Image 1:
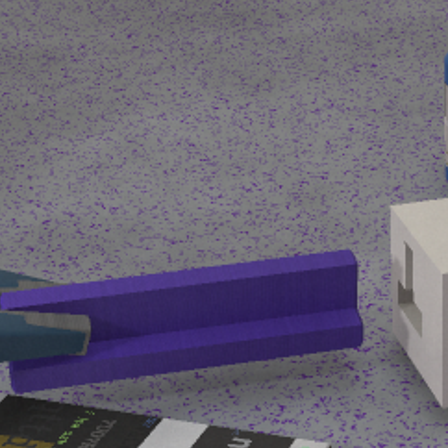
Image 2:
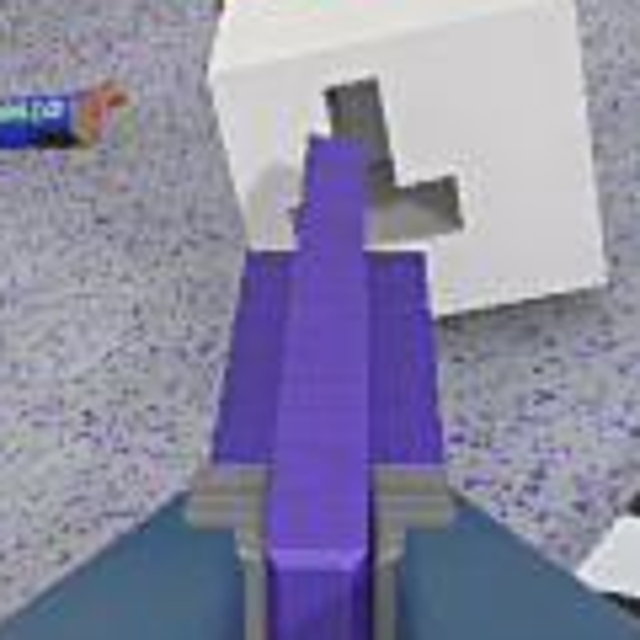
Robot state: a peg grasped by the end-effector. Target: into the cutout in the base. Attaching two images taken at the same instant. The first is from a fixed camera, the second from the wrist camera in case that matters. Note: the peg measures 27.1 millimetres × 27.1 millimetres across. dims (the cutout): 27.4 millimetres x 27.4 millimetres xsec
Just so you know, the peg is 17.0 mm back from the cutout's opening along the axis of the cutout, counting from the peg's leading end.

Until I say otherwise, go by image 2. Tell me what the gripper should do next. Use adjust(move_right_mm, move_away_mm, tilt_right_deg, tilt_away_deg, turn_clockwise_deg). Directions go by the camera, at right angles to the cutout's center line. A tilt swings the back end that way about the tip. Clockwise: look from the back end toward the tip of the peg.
adjust(5.2, -2.6, 1, 0, -12)
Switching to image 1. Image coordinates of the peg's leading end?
(355, 289)
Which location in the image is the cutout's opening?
(409, 284)
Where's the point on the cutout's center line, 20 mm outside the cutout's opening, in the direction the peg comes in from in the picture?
(350, 292)
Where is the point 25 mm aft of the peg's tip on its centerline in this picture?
(280, 299)
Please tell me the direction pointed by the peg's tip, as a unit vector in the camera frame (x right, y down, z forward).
[0.98, -0.13, 0.17]
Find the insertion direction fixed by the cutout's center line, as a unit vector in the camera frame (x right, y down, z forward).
[0.97, -0.14, 0.19]
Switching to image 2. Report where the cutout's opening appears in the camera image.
(366, 167)
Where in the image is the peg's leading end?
(335, 221)
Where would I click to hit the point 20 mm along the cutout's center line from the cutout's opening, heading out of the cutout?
(370, 209)
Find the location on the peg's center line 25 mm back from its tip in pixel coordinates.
(333, 285)
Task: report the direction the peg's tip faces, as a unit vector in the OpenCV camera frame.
[0.02, -0.53, 0.85]
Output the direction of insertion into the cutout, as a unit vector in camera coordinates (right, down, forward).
[0.00, -0.52, 0.85]
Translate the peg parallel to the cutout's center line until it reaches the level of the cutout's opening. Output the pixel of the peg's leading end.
(334, 184)
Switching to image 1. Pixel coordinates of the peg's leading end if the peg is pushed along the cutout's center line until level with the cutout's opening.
(404, 282)
